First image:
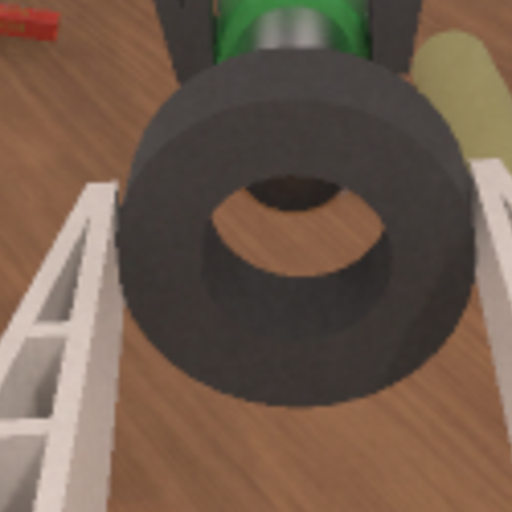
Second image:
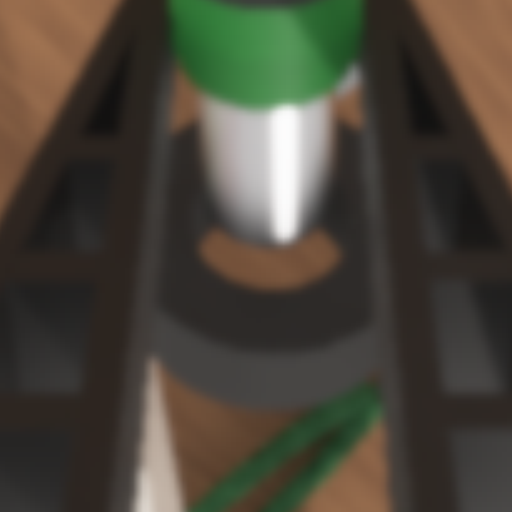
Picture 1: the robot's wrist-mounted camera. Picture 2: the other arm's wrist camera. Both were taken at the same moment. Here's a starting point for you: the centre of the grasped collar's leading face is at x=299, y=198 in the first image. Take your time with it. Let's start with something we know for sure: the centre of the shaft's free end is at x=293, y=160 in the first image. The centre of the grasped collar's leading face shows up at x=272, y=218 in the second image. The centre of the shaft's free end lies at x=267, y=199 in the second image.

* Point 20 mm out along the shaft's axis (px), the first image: x=294, y=262
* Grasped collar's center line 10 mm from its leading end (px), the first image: x=295, y=250
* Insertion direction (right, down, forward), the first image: [-0.01, -0.42, 0.91]
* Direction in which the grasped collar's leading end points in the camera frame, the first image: [0.03, -0.43, 0.90]
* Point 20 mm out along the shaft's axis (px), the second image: x=268, y=299
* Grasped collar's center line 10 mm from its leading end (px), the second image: x=268, y=268
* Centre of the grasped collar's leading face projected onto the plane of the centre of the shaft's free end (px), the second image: x=271, y=188
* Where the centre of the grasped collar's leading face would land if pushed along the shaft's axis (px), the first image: x=298, y=172

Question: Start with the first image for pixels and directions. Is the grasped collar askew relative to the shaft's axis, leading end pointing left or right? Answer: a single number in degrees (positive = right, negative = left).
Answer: 2

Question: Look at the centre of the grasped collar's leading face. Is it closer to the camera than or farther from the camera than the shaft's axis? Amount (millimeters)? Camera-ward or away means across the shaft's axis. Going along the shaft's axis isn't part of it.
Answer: Farther, 1 mm

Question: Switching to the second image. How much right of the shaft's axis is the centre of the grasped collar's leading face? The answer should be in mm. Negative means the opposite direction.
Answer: 0
